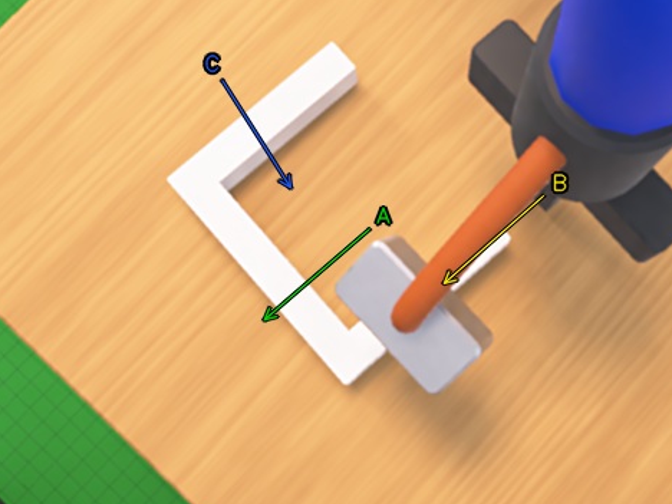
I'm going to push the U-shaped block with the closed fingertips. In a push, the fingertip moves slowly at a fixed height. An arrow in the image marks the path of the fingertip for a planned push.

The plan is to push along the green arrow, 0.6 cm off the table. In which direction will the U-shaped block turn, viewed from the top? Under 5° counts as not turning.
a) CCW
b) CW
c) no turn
b
